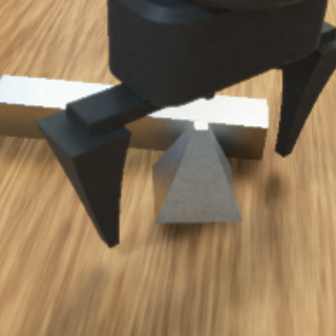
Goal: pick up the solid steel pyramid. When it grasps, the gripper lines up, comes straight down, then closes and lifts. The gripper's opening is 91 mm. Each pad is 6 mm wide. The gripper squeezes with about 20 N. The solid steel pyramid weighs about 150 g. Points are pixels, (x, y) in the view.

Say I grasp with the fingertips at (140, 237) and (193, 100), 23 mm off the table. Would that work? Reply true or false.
false
